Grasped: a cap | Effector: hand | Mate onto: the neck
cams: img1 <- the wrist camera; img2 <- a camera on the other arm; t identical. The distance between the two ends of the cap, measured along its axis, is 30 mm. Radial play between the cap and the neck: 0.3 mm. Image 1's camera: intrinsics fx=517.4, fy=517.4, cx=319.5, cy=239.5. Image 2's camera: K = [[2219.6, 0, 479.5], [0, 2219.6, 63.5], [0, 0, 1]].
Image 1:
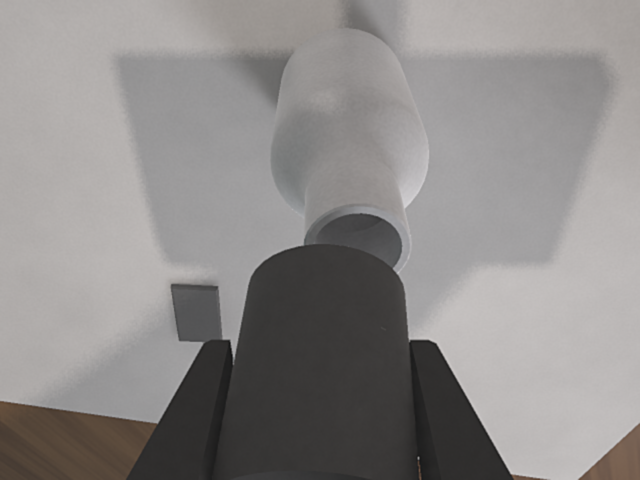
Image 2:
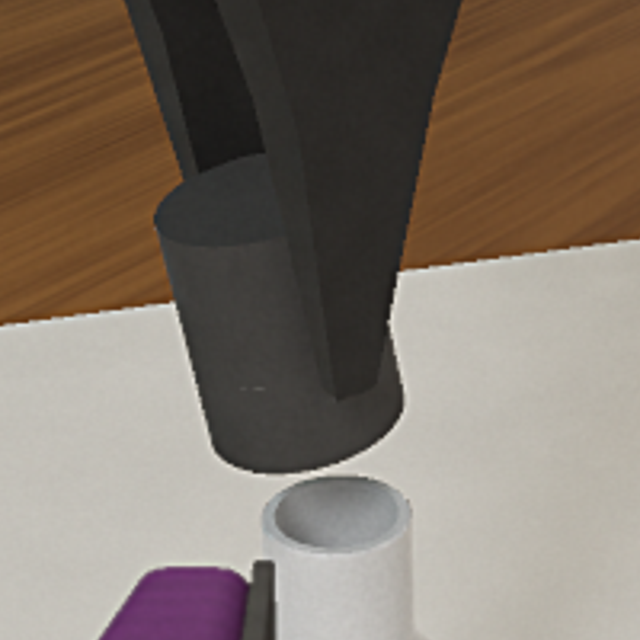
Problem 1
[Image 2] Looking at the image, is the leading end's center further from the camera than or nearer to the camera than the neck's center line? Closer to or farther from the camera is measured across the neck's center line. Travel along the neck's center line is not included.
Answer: further
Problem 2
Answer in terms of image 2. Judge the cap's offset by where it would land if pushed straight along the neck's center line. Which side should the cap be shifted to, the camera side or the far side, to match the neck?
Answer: The camera side, 4.5 mm.
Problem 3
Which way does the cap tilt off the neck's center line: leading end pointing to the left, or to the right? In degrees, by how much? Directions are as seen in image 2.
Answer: 9° right
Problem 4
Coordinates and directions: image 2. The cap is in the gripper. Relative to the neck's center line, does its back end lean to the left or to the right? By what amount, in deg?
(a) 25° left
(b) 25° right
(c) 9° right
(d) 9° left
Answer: d
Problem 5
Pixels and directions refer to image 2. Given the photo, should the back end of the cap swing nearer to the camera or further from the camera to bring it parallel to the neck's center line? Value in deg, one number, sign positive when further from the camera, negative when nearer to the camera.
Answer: +1
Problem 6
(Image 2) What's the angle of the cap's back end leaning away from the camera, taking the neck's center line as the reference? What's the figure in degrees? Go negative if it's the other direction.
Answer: -1
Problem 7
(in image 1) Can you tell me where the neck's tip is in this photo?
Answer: [357, 250]
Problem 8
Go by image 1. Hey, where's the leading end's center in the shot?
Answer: [326, 296]
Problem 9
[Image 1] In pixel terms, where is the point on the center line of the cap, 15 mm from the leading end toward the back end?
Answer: [321, 387]
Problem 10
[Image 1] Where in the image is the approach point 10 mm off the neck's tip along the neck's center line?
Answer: [361, 291]
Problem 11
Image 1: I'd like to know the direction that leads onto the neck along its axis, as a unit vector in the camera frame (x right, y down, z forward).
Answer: [0.00, -0.60, 0.80]
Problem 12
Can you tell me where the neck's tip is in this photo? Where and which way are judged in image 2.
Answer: [336, 513]
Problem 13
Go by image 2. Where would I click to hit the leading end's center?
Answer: [308, 419]
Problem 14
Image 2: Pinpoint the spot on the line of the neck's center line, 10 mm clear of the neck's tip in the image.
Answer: [333, 439]
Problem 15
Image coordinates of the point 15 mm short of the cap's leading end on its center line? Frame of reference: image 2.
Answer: [282, 309]
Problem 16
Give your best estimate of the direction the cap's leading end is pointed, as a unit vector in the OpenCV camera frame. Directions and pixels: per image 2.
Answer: [0.17, 0.91, 0.38]
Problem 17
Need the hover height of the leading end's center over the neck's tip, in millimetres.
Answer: 10.3
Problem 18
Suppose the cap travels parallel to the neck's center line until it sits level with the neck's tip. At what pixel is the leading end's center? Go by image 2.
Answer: [311, 494]
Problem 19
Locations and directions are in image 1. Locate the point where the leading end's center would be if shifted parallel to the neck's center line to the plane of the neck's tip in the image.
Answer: [325, 253]
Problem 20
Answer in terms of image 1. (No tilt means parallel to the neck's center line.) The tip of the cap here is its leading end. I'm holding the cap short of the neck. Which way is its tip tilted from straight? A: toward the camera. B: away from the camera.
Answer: A
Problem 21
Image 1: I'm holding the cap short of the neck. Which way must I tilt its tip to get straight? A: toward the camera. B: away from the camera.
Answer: B
